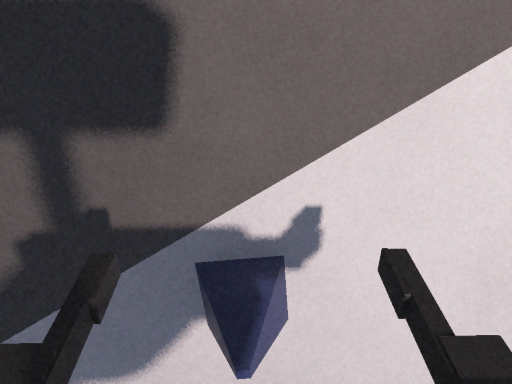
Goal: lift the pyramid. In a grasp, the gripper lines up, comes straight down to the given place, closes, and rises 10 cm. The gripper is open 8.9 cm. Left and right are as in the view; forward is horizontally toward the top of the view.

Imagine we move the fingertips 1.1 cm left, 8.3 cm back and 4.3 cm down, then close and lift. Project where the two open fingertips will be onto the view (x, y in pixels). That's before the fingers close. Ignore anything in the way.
(147, 331) and (312, 328)

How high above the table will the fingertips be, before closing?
1.7 cm

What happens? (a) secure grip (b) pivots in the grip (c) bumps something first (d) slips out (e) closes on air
a

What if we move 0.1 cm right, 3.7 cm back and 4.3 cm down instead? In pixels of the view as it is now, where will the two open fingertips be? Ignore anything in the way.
(159, 264) and (343, 262)

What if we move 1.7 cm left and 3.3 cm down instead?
(100, 211) and (316, 208)
